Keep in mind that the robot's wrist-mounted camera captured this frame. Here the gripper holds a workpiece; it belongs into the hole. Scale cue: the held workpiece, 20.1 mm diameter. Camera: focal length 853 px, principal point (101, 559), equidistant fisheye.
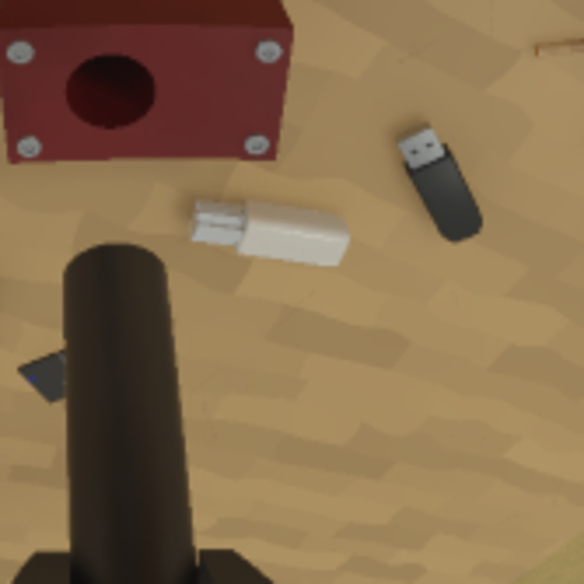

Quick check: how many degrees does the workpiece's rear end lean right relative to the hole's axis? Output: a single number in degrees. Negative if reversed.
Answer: 1

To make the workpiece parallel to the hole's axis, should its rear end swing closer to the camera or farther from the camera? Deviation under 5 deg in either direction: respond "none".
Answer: closer

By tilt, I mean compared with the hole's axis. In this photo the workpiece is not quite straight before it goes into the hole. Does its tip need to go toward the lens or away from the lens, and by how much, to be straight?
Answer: Away from the lens, 7°

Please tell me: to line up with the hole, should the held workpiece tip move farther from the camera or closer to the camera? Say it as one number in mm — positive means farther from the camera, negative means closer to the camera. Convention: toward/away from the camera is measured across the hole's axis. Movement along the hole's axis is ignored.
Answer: -11

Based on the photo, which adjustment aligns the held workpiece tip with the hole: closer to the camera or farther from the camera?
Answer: closer

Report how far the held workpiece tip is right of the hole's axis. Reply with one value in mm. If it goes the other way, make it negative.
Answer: -1

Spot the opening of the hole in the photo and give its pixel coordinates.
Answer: (110, 92)

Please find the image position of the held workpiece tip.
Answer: (114, 270)

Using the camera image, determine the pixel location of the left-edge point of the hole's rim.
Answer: (65, 94)

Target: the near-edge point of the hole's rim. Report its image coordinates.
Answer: (108, 54)

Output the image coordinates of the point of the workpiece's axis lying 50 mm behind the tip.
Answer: (129, 501)

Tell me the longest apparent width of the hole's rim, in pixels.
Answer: 91 px

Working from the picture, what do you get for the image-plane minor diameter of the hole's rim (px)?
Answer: 74 px

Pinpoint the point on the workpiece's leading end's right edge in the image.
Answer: (156, 268)

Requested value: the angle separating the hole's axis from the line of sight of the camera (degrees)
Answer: 30 deg

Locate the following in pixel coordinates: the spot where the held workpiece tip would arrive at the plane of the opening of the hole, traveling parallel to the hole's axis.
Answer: (107, 131)

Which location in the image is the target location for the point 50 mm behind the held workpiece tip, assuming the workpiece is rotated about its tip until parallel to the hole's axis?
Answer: (123, 484)
